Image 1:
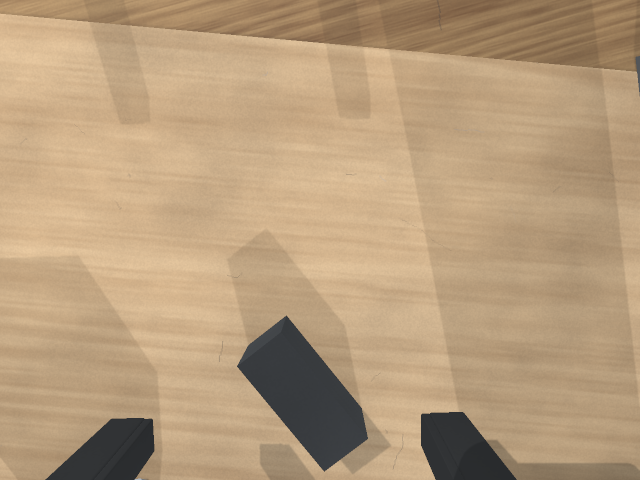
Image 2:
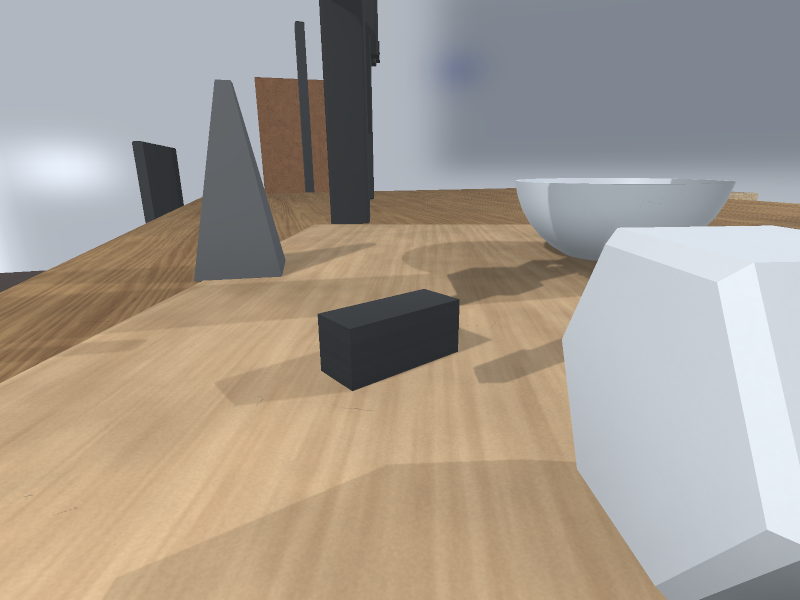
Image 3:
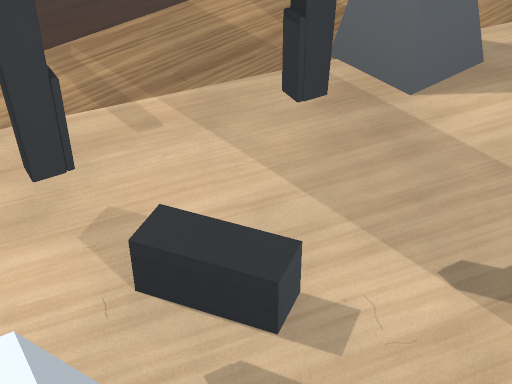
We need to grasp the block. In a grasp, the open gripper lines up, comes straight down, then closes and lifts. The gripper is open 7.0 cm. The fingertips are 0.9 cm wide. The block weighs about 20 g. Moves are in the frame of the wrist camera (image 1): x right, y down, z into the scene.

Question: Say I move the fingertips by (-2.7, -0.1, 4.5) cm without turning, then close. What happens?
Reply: A finger hits the block on the way in.

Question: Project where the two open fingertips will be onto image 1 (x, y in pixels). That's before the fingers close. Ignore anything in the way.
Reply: (133, 371) and (317, 368)

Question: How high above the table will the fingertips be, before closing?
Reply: 1.2 cm
